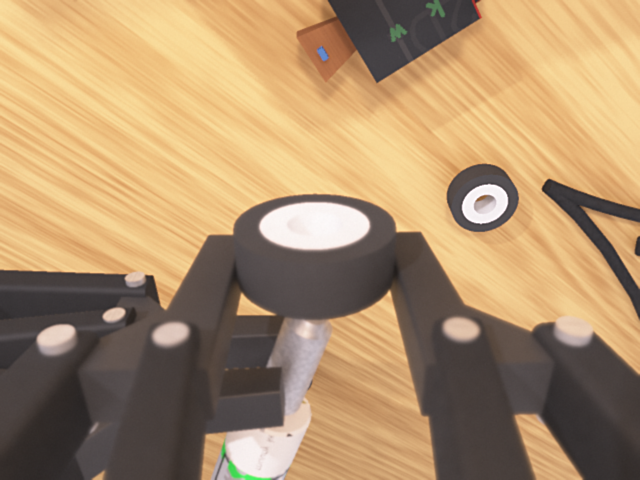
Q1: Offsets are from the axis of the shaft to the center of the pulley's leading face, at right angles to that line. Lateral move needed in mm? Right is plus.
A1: 2 mm
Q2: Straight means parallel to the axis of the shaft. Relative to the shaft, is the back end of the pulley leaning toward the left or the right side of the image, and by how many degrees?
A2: Toward the left side, 19 degrees
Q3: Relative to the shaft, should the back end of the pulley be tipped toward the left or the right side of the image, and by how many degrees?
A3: Toward the right side, 19 degrees
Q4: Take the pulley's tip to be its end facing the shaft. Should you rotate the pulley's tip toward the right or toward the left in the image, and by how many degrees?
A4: Toward the left, 19°
